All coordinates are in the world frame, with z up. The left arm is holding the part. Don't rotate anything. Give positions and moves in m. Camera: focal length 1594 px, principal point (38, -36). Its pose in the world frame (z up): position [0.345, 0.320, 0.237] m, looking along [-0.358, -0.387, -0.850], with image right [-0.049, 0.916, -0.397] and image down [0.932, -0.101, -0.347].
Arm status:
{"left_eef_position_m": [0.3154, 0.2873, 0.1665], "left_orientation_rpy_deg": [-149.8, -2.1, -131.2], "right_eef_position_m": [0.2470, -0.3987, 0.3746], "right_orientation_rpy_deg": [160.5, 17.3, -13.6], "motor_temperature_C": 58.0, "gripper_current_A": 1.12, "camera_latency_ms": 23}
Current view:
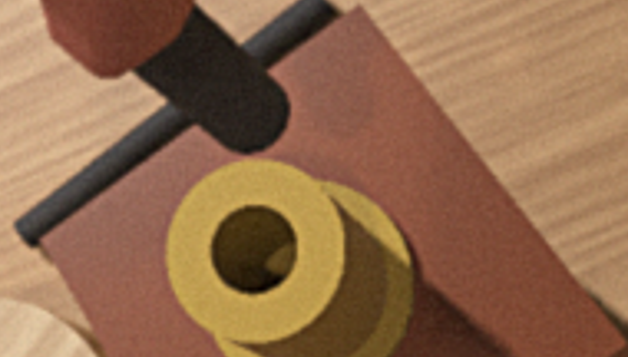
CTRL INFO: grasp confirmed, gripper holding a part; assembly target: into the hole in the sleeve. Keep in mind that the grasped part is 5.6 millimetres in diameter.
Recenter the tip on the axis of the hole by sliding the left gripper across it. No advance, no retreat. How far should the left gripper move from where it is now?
[0.0050, -0.0054, 0.0000]
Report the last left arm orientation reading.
[-149.8, -2.1, -131.2]
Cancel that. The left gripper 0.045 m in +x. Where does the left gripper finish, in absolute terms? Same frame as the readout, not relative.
[0.3604, 0.2873, 0.1665]
